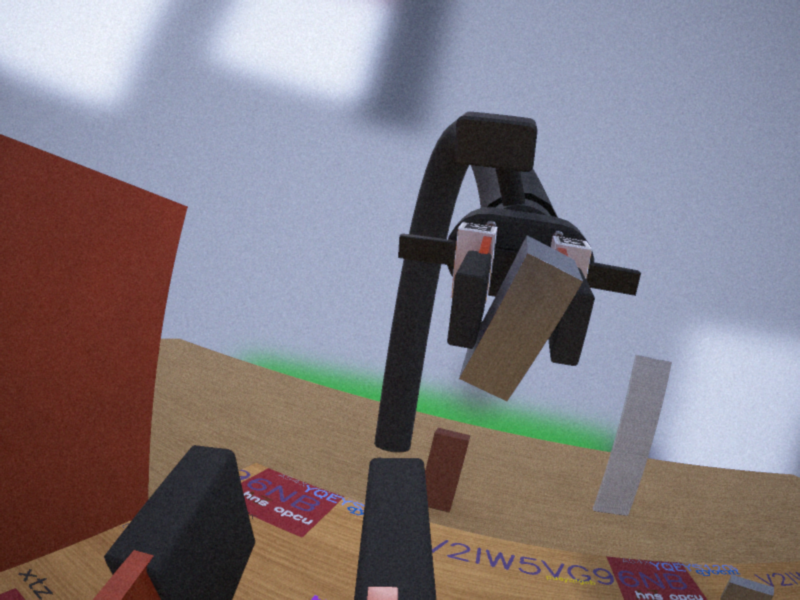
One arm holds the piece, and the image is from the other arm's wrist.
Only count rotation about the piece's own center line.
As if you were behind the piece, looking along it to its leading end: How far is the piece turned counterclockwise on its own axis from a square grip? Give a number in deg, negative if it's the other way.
18

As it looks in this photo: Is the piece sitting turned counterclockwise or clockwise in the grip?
clockwise

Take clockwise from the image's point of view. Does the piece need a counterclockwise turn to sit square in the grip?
yes
